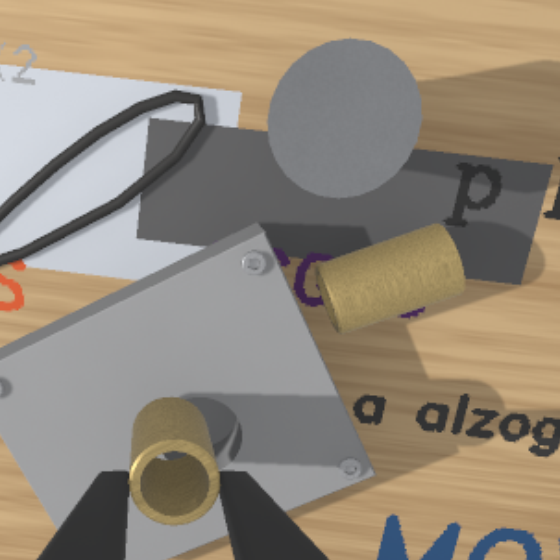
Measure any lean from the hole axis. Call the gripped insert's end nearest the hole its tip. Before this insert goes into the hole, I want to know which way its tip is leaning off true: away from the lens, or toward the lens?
Away from the lens
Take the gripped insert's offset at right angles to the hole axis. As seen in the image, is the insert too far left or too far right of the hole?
Too far left
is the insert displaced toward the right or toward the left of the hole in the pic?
toward the left
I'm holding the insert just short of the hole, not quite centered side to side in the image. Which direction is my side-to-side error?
Leftward.
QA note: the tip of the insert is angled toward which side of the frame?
Left
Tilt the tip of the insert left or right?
Right
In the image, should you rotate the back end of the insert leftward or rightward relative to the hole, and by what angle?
Leftward, 3°
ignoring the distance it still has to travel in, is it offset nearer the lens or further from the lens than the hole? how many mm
nearer the lens, 3.2 mm
